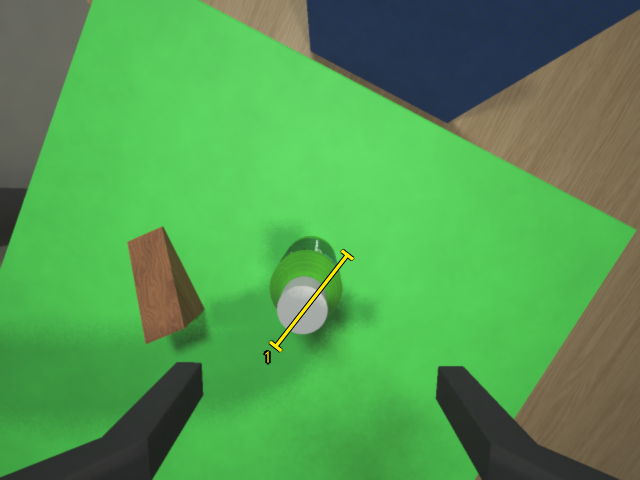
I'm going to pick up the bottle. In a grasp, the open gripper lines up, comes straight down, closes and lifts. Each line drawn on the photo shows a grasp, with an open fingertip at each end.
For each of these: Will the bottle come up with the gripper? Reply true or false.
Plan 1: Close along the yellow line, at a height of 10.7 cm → true
